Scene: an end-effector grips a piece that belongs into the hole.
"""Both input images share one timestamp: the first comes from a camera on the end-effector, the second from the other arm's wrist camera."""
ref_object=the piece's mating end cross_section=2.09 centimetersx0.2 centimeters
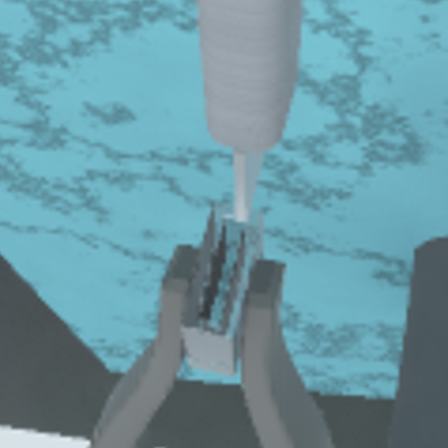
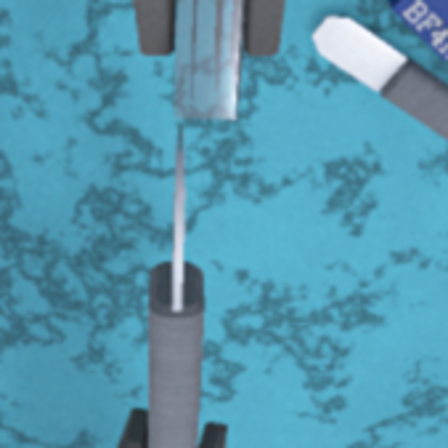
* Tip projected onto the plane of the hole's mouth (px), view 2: (183, 54)
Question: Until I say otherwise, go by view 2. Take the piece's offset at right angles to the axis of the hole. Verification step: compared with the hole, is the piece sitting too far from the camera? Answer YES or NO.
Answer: YES
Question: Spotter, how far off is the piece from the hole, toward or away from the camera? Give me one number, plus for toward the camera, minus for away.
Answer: -12 mm
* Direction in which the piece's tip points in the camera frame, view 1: [0.03, 0.51, 0.86]
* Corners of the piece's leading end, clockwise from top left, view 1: (257, 163), (261, 164), (249, 213), (244, 211)
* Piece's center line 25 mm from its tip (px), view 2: (178, 229)
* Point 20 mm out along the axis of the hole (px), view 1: (220, 237)
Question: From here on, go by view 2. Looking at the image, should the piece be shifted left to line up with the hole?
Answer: No
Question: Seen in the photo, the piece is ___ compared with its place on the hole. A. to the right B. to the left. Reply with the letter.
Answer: B
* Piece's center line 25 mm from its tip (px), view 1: (253, 139)
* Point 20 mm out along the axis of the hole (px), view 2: (200, 168)
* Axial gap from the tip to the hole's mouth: 20 mm
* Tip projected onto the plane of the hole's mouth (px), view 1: (253, 220)
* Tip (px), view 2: (181, 137)
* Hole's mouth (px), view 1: (222, 267)
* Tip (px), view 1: (253, 188)
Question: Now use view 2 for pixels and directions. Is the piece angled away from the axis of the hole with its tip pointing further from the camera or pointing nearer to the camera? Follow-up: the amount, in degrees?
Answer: 0°
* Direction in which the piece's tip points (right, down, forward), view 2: [0.04, -0.89, -0.45]
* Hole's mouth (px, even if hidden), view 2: (204, 81)
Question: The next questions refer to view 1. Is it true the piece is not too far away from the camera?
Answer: No
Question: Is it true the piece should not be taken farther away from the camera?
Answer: Yes
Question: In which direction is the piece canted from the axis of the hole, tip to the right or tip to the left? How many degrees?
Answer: 0°
